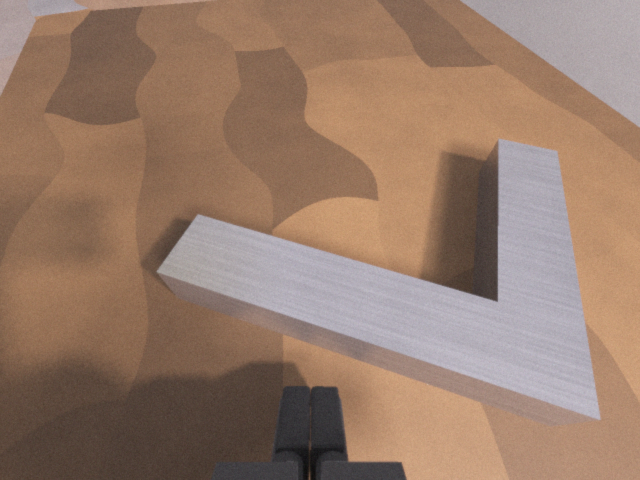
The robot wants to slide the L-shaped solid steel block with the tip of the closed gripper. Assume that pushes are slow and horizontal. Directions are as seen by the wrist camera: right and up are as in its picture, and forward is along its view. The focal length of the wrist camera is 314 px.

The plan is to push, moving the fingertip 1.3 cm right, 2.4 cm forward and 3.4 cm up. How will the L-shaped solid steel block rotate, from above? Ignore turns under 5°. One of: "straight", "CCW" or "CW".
CW
